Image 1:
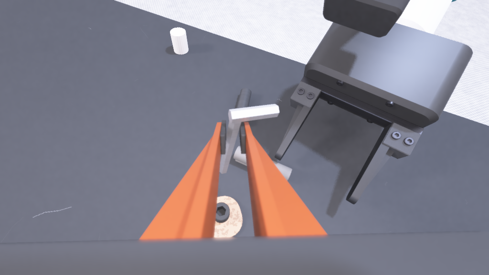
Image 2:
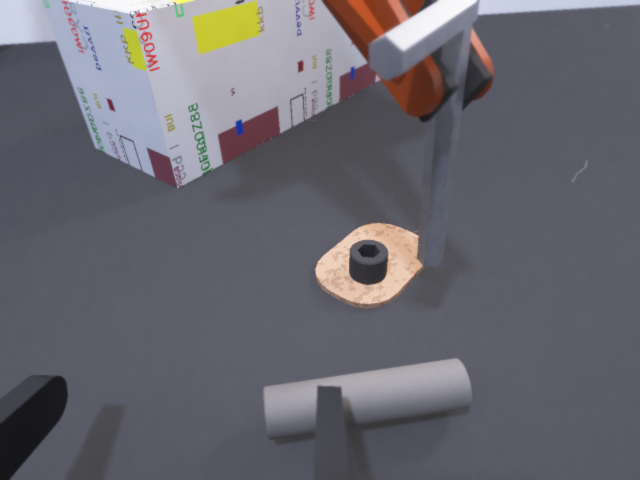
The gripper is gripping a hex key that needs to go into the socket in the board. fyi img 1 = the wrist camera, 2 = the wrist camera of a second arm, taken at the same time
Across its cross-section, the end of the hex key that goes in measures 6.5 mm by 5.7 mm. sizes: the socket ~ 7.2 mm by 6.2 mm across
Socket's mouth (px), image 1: (221, 211)
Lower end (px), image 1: (222, 169)
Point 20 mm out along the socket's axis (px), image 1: (220, 202)
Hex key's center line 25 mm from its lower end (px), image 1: (227, 152)
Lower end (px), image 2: (429, 259)
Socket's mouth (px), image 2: (368, 250)
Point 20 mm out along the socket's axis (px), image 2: (372, 196)
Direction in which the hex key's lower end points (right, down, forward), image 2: [0.10, 0.72, 0.68]
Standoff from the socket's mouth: 13.8 mm
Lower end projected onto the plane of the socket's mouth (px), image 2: (423, 297)
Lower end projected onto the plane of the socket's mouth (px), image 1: (222, 177)
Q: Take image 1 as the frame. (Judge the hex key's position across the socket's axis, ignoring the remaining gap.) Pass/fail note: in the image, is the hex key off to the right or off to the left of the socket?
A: Off to the right
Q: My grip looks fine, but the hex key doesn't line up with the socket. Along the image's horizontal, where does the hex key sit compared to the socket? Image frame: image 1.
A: To the right of it.
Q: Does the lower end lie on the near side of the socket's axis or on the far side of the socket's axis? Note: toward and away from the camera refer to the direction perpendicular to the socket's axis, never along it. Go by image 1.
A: Far side
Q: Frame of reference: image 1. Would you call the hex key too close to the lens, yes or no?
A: No
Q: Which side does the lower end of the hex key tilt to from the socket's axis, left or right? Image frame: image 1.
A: Left
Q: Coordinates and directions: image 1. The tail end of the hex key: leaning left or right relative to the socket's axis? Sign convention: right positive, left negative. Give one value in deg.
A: 6
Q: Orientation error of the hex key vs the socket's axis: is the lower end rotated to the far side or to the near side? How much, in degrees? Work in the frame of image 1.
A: 1° to the near side
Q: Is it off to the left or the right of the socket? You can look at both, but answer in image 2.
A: right
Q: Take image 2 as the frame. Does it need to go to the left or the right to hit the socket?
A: left
